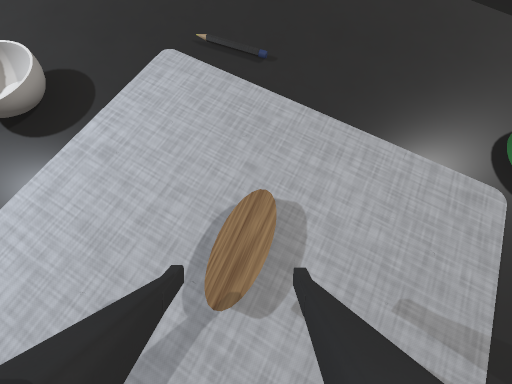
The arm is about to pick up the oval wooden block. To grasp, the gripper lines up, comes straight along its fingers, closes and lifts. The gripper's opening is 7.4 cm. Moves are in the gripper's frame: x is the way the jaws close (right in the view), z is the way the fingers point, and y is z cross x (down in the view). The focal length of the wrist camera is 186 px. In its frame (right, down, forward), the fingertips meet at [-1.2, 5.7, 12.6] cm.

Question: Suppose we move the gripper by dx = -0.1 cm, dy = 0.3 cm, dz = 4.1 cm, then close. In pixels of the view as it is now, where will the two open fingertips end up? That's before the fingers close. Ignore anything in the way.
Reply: [200, 251] and [283, 253]

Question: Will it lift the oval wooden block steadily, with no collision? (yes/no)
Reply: no

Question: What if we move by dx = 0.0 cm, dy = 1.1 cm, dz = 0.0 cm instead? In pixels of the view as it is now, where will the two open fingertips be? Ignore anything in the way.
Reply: [184, 288] and [292, 290]

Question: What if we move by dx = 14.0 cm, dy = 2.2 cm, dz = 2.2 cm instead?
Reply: [367, 288] and [457, 290]
